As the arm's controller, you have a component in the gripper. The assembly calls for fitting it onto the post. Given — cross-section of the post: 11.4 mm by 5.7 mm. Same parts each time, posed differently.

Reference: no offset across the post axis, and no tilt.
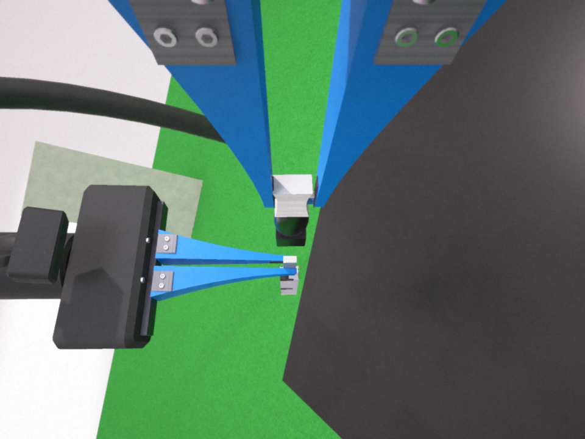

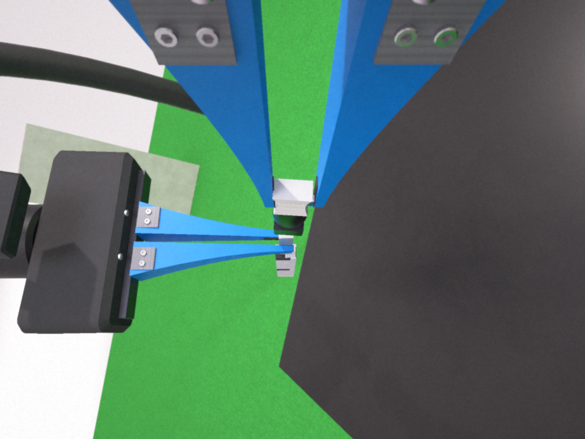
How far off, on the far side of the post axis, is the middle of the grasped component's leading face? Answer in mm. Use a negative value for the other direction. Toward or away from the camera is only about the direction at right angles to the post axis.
-1

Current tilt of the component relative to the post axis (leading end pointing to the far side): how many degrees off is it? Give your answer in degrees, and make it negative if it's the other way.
+6

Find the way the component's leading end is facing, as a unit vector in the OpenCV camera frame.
[-0.04, 0.23, 0.97]
